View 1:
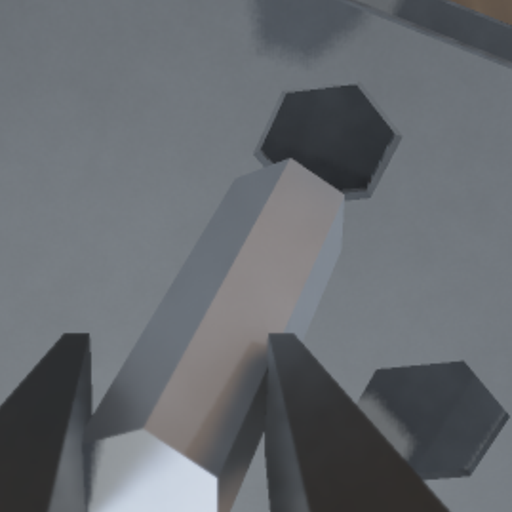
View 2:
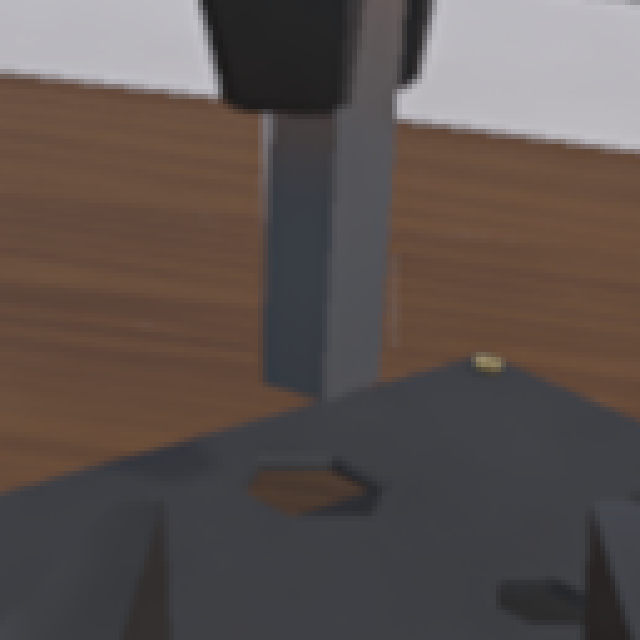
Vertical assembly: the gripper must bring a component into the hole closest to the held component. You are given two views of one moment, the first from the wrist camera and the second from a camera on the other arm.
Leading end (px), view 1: [288, 214]
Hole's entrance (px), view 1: [327, 145]
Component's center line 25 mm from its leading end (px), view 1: [238, 312]
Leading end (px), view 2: [317, 362]
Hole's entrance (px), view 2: [313, 485]
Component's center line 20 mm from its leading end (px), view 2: [323, 237]
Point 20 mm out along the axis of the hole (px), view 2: [328, 353]
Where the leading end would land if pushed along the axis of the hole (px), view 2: [301, 502]
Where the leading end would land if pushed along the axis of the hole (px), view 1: [286, 149]
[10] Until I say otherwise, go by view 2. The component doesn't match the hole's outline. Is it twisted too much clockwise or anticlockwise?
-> anticlockwise
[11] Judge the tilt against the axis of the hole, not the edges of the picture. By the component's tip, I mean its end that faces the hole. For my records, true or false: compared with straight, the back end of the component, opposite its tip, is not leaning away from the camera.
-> True
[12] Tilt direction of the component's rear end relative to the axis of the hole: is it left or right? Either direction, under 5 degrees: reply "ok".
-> ok
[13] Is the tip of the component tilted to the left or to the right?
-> The tip is tilted to the right.
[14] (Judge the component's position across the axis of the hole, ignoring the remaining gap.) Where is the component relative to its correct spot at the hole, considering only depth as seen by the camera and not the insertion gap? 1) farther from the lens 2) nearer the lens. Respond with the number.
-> 2
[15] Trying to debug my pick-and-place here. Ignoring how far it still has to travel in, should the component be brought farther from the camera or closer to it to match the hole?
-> Farther
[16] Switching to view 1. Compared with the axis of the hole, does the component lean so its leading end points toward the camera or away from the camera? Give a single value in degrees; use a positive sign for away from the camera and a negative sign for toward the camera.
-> -1
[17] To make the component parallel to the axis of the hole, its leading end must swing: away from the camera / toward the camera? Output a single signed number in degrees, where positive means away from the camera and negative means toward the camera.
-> 1
